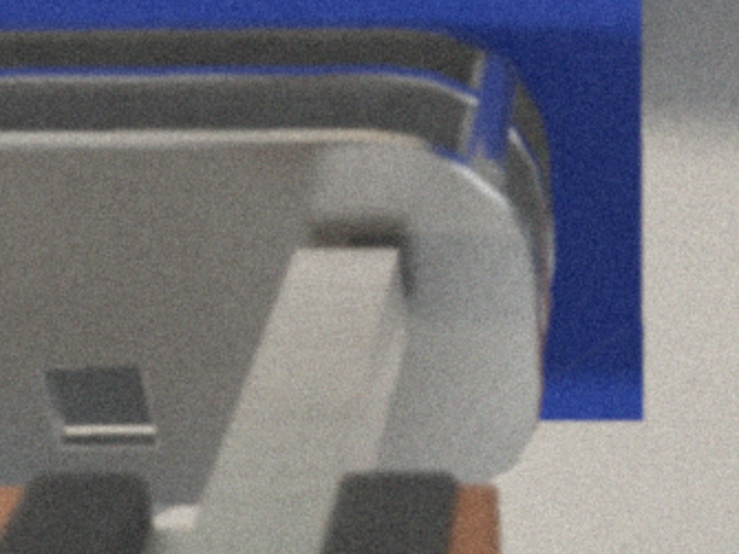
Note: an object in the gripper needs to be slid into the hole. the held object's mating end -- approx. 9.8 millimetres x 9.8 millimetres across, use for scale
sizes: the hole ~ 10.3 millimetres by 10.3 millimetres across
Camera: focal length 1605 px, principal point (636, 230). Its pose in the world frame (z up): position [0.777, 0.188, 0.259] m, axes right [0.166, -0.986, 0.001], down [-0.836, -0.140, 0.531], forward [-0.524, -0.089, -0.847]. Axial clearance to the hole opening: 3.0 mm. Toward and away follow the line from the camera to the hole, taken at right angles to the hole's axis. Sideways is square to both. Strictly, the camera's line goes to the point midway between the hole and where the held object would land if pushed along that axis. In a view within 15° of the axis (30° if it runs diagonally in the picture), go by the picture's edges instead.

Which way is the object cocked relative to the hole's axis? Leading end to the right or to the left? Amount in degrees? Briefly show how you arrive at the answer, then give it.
Leading end at (352, 291)
30 mm back along its center line: (288, 498)
If it were straight, that would be at (297, 499)
The difference has a component of 9.3 px to the left
At about 12.38 px/mm, that's 9.3 / 12.38 = 0.8 mm
Its back end leans asin(0.8 / 30) = 2° that way, so its leading end points to the right
Final answer: right, 2°
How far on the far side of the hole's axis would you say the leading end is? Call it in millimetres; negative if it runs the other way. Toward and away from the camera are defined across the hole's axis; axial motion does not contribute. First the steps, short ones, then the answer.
Leading end at (352, 291), hole at (99, 409)
Gap along the axis ≈ 3.0 mm
Pushed straight in, it lands at (357, 274)
Its miss has a component of 208.4 px nearer to the camera
Scale that way ≈ 7.79 px/mm
Offset = 208.4 / 7.79 = 26.8 mm
Final answer: -26.8
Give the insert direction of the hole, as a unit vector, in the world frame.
[0.00, 0.00, -1.00]
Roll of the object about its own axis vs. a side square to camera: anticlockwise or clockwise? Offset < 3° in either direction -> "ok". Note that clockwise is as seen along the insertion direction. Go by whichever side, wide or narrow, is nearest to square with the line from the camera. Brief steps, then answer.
Across its leading end, its midline runs from (302, 291) to (402, 292)
Square to the camera, that would run from (303, 277) to (401, 306)
So it's rolled about 20° anticlockwise
Final answer: anticlockwise
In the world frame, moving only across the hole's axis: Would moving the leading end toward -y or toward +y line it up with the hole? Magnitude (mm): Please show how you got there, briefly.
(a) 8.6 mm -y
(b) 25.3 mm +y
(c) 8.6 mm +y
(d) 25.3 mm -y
Move to the right ≈ -19.5 mm, along [-0.24, -0.97, 0.00]
Move further from the camera ≈ 26.8 mm, along [-0.97, 0.24, 0.00]
y: -19.5 × -0.97 + 26.8 × 0.24 = 25.3 mm
Final answer: b
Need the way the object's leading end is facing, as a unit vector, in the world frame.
[0.00, -0.03, -1.00]
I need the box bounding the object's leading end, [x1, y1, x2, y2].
[296, 249, 406, 333]
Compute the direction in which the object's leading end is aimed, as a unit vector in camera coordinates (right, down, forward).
[0.02, -0.53, 0.85]
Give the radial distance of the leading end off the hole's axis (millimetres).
33.1 mm
